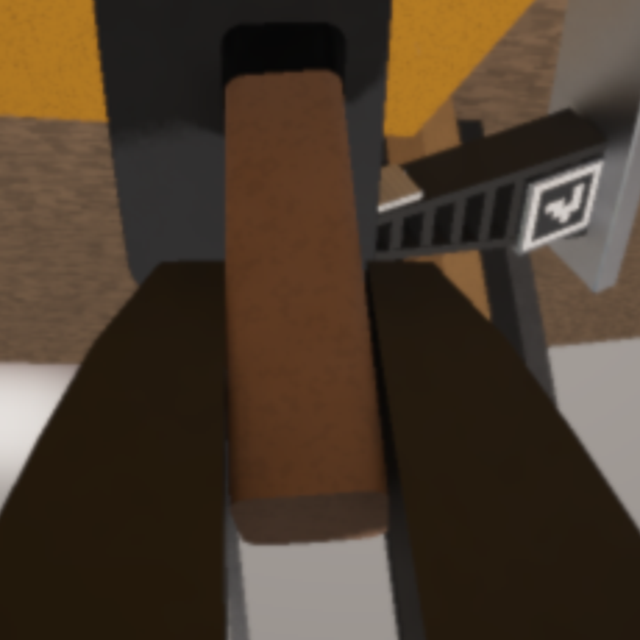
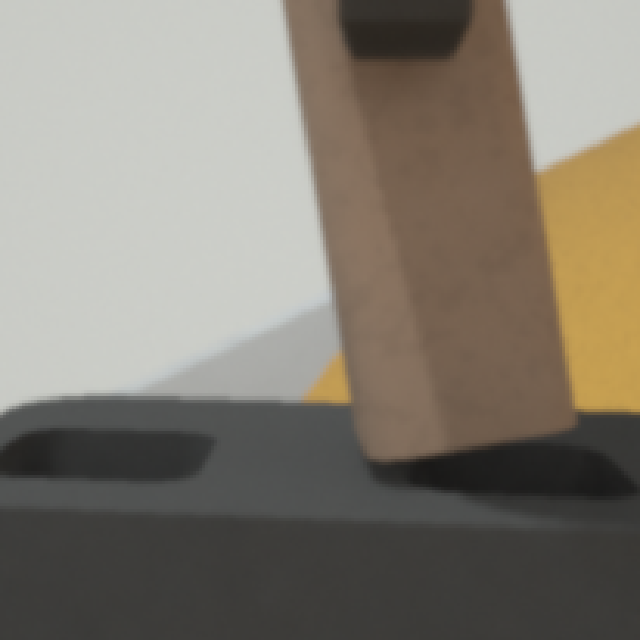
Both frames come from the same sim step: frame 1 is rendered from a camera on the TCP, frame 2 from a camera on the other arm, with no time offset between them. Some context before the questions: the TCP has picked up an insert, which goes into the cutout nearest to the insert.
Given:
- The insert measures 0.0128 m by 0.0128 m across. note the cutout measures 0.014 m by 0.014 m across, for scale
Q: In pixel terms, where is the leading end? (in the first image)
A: (286, 113)
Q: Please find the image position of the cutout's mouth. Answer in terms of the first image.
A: (283, 76)
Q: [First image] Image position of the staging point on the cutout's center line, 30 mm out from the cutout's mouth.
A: (297, 264)
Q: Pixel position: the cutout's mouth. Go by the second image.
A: (510, 466)
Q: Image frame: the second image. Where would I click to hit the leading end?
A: (458, 424)
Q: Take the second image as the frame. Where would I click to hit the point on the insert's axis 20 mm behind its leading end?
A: (406, 115)
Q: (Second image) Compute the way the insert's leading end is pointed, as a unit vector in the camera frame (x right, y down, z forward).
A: [0.17, 0.99, 0.02]
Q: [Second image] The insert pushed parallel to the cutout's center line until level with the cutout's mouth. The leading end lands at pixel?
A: (457, 465)
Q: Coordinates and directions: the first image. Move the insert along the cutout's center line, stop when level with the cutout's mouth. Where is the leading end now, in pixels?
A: (285, 100)
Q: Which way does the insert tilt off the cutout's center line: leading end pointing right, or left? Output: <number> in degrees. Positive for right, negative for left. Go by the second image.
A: 11
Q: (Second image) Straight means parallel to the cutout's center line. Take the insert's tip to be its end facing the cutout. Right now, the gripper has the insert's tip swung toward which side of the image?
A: Right
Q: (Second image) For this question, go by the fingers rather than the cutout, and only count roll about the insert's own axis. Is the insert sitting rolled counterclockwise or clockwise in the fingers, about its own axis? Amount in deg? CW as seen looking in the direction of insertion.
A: counterclockwise, 6°
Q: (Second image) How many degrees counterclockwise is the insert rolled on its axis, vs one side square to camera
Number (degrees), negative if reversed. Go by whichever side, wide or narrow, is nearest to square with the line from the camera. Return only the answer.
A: 8
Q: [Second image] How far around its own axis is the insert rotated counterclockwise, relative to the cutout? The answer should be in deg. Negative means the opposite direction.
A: 4
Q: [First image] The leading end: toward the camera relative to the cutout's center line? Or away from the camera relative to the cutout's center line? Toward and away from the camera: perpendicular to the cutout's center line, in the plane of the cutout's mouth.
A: away
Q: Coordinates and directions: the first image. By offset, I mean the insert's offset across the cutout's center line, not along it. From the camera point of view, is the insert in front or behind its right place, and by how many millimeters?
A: Behind, 3.4 mm
